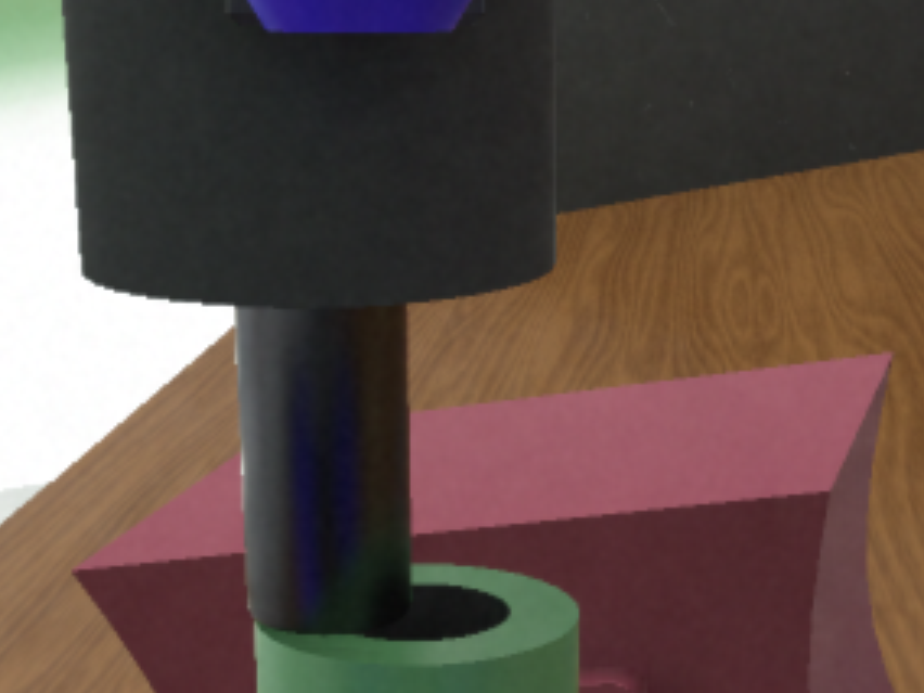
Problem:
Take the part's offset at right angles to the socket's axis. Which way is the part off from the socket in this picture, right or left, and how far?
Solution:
Left, 3.2 mm
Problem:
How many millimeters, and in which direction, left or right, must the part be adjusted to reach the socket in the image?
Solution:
3.2 mm, right
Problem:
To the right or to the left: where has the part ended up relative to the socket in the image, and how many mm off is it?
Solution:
To the left, 3.2 mm
